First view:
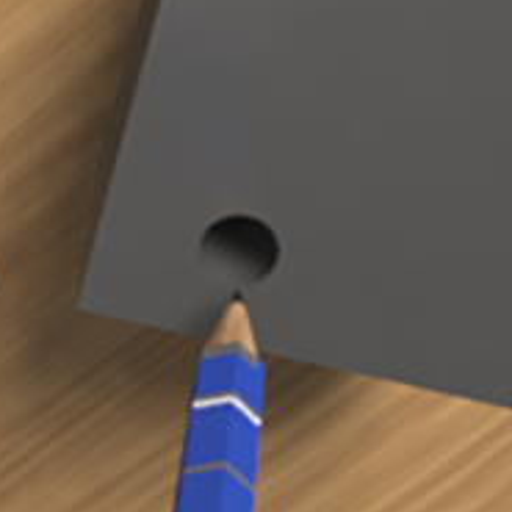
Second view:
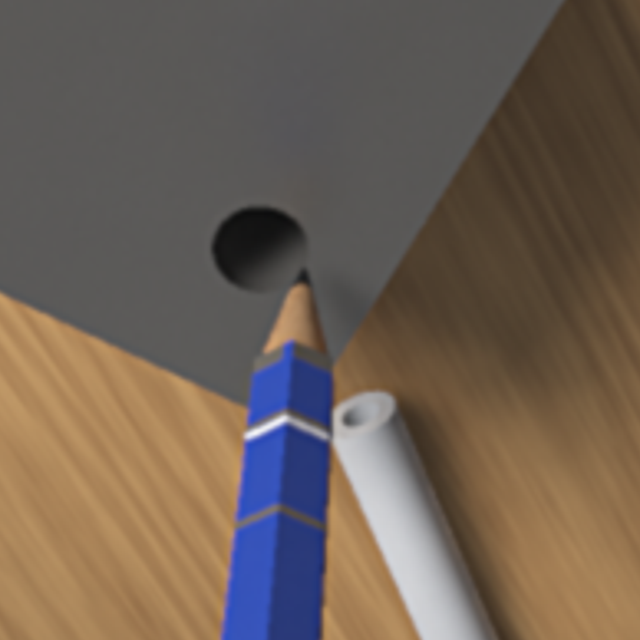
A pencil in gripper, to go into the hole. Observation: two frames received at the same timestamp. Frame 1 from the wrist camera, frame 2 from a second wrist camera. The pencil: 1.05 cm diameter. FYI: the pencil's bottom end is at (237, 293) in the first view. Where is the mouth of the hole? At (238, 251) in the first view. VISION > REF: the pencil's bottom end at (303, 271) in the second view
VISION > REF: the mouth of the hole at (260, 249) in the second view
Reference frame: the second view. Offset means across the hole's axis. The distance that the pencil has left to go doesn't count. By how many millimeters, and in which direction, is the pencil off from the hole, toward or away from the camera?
1.1 mm away from the camera
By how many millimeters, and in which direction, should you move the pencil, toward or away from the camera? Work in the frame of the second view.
1.1 mm toward the camera
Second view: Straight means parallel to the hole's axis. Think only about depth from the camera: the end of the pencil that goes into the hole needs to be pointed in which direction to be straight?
Away from the camera
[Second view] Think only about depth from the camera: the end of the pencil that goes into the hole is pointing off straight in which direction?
Toward the camera
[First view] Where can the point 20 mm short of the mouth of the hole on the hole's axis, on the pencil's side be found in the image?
(243, 316)
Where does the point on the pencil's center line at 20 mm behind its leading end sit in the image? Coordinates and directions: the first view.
(229, 362)
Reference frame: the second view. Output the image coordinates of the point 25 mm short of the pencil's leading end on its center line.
(293, 390)
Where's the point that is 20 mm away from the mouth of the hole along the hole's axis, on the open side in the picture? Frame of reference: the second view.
(252, 327)
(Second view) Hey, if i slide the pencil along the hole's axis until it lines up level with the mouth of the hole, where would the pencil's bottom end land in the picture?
(304, 260)
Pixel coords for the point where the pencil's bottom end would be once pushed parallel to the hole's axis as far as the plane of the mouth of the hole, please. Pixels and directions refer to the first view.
(237, 283)
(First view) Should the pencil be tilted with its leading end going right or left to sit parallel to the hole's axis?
Left
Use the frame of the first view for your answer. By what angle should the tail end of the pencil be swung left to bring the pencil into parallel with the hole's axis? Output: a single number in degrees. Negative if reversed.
-5.3
